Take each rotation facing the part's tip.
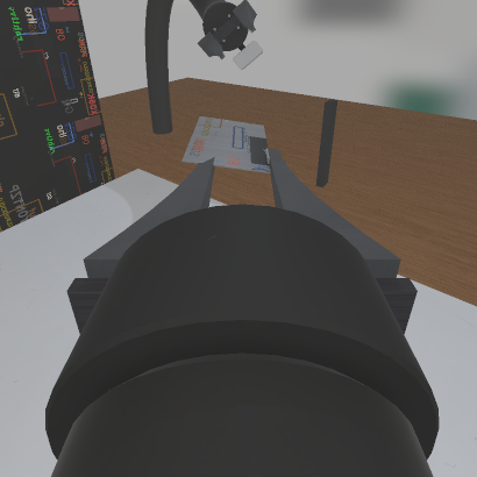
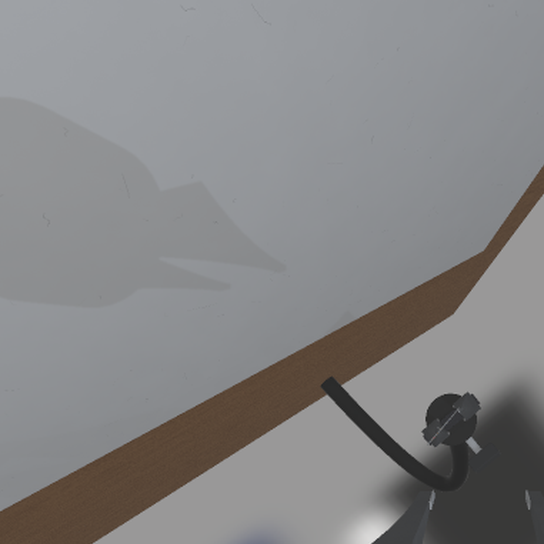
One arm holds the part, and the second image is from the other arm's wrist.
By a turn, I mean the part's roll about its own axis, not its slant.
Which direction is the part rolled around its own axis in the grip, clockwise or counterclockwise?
Counterclockwise
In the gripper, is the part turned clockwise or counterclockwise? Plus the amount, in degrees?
Counterclockwise, 9°
